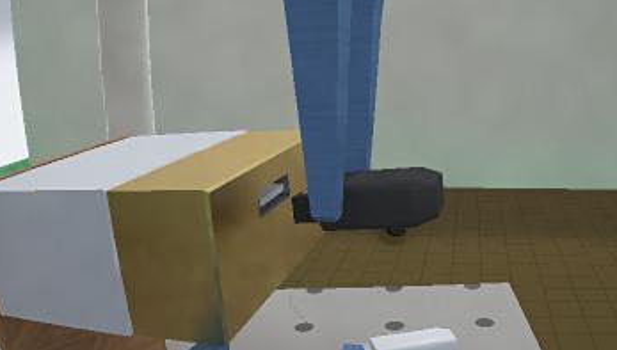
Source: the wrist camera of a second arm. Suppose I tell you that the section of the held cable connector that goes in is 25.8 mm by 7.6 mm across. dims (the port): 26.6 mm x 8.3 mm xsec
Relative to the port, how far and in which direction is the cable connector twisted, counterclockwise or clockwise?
It's twisted 4° clockwise.
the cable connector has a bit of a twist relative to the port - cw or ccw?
cw
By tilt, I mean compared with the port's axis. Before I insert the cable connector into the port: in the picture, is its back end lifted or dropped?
Lifted
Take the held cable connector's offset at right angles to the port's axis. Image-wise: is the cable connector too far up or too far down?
Too far down
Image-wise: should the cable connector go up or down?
Up
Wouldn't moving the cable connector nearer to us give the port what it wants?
No
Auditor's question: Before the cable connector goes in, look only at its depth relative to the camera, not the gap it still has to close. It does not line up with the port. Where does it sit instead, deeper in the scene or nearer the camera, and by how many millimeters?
Nearer the camera, 6 mm
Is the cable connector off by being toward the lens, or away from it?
Toward the lens, 6 mm.
